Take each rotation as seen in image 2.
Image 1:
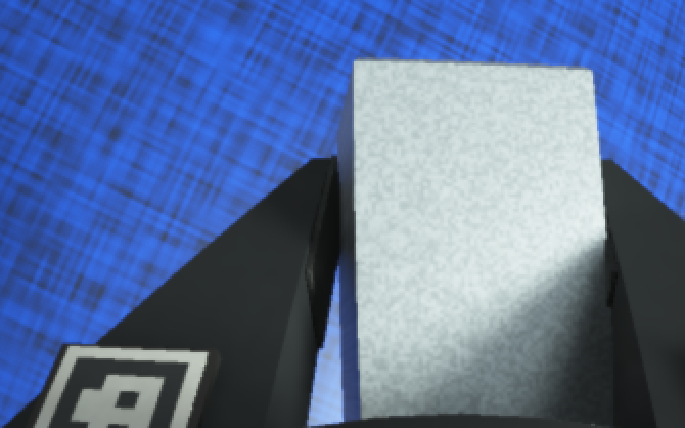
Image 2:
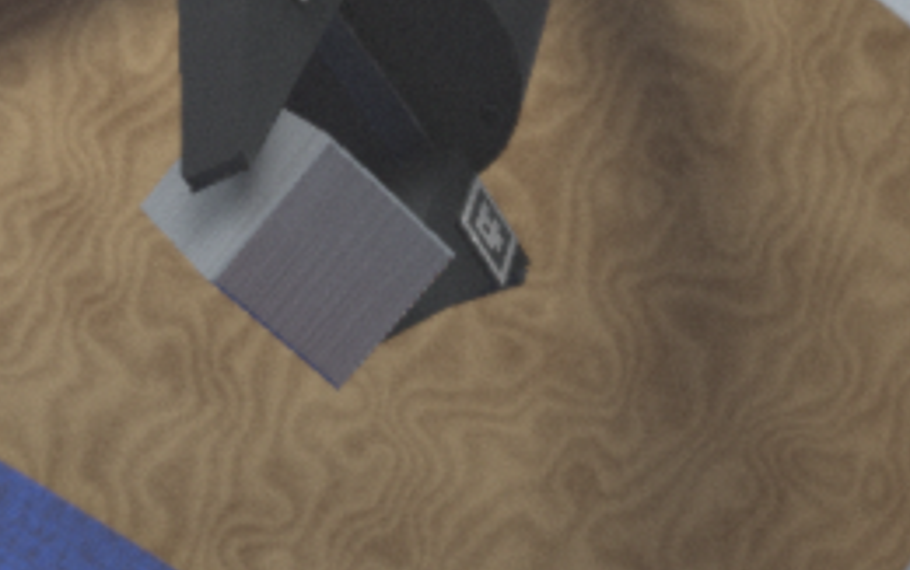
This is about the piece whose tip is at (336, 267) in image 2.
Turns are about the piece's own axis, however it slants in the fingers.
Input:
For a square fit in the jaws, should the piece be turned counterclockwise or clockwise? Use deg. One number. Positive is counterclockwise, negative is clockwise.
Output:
-12.0

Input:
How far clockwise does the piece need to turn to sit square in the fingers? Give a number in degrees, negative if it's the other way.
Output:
12.0
